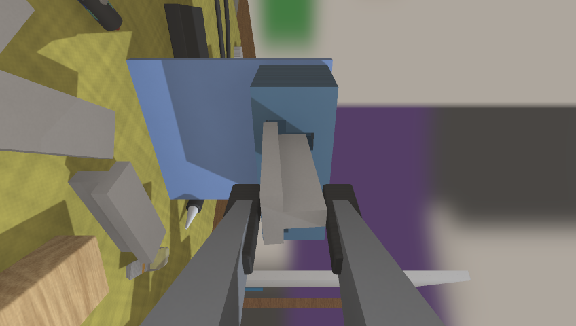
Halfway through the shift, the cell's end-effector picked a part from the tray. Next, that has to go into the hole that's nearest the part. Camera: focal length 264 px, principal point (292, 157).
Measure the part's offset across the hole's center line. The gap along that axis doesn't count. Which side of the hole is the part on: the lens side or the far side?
the lens side
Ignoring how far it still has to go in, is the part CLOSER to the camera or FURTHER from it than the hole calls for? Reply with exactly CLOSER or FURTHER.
CLOSER
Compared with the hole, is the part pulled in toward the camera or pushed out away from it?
Pulled in
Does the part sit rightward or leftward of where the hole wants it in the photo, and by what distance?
Leftward, 2.7 mm
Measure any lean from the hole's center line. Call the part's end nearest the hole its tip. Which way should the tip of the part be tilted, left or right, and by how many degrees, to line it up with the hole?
Right, 4 degrees
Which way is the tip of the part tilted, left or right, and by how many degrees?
Left, 4 degrees
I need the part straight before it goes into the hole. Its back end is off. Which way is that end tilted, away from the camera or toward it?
Toward the camera.
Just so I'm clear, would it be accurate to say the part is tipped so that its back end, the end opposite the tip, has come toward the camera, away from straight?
Yes
